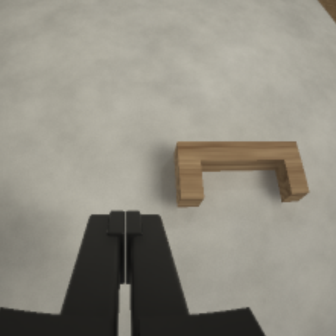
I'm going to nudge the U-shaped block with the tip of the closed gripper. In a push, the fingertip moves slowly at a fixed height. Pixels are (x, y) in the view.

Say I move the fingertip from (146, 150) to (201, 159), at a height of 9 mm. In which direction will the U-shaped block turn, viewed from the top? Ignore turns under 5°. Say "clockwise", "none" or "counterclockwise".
none
